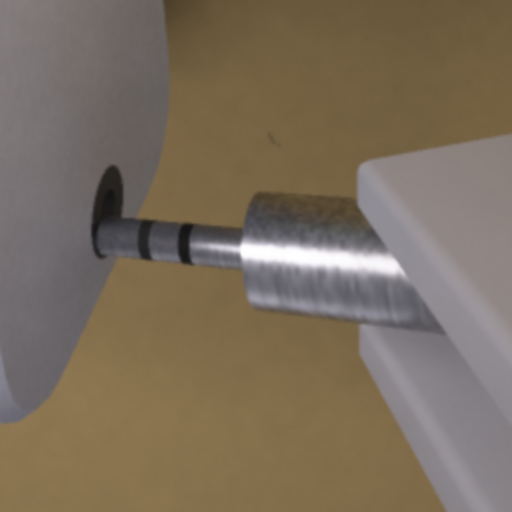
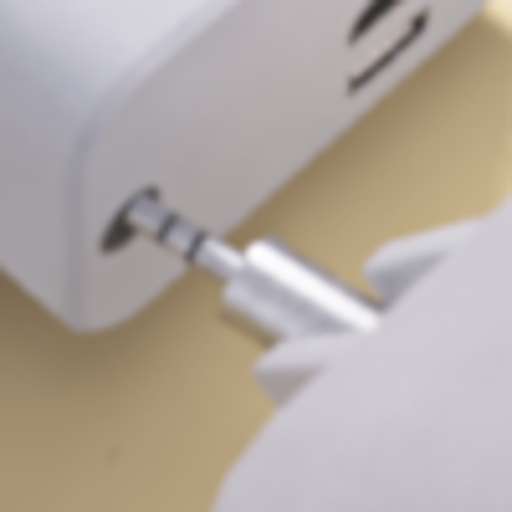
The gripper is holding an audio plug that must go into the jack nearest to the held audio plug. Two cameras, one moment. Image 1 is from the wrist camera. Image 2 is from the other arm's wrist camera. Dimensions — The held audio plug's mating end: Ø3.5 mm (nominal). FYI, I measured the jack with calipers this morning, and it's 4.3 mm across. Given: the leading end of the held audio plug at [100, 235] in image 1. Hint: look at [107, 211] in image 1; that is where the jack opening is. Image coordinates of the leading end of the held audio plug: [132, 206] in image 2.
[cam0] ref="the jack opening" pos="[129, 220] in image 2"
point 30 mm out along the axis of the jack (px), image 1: [484, 282]
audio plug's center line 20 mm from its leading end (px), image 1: [338, 258]
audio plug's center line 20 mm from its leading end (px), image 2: [297, 311]
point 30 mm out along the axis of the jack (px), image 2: [351, 409]
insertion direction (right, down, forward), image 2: [-0.71, -0.61, 0.36]
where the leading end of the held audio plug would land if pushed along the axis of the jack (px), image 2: [129, 204]
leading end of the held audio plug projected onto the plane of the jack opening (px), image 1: [96, 234]
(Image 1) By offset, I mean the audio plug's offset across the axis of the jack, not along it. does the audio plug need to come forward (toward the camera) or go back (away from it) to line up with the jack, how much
back, 2.2 mm
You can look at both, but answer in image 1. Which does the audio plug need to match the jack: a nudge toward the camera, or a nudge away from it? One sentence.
It needs a nudge away from the camera.
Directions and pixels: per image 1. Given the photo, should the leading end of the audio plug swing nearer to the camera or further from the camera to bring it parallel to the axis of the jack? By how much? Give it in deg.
nearer, 6 degrees
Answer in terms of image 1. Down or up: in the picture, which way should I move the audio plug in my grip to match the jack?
up
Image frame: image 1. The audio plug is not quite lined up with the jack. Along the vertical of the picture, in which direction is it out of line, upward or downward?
Downward
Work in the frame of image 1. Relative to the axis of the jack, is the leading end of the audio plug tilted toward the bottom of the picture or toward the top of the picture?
down
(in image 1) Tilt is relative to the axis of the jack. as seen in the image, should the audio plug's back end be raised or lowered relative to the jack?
it should be lowered.
